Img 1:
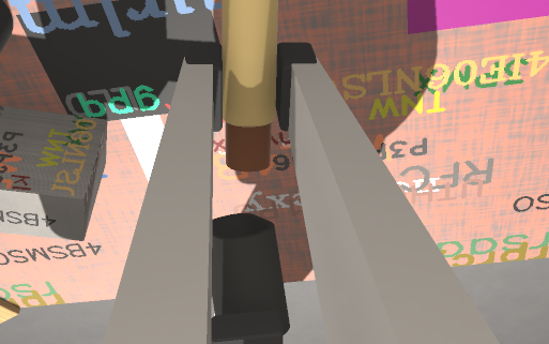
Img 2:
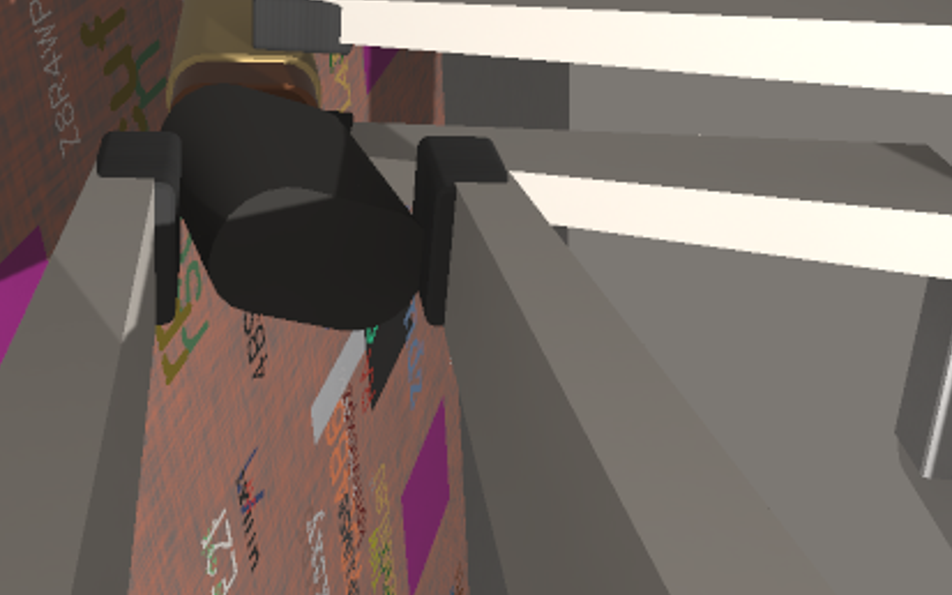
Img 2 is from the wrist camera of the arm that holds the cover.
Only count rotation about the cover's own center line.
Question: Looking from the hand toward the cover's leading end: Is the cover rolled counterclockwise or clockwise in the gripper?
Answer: clockwise

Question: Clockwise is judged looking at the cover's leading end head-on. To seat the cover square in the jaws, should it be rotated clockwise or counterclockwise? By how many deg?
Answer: 22° clockwise
